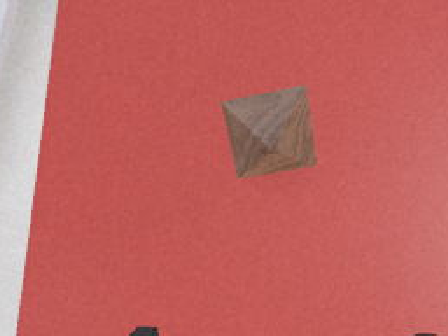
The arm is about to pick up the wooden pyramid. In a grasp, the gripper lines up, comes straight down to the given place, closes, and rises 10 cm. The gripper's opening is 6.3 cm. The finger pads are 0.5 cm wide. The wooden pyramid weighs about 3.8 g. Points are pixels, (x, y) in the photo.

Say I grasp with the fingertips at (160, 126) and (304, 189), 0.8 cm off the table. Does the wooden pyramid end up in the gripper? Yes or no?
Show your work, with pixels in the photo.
Way in: clear.
The fingers overlap it by 0.2 cm from their tips.
They only catch its edge, so the first finger pushes it aside.
Answer: No
